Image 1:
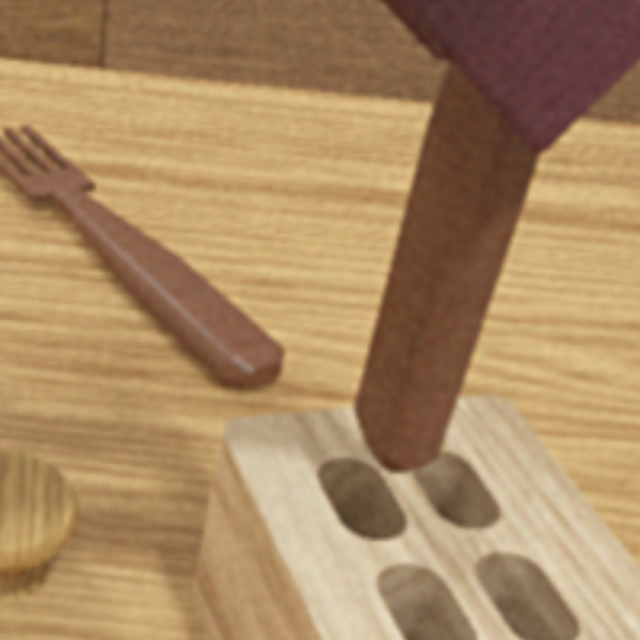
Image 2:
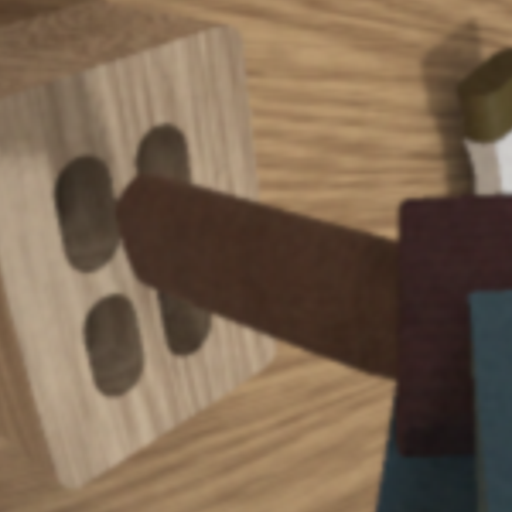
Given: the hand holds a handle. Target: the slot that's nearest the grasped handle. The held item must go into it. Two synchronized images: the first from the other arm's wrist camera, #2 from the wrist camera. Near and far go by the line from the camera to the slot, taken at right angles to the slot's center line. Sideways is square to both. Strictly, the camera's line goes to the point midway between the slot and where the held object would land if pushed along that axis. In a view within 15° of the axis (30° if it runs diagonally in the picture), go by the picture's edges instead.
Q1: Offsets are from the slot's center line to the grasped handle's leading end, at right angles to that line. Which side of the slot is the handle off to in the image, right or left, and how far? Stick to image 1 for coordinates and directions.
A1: Right, 2 mm
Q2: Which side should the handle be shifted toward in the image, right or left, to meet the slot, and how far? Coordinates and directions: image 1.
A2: Left, 2 mm
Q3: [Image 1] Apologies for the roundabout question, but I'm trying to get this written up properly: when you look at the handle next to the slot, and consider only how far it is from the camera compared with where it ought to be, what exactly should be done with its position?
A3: Move it closer to the camera
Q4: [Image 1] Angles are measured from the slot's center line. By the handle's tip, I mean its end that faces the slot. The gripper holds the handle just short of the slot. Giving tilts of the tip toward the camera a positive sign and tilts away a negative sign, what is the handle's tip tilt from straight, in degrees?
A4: +2.3°
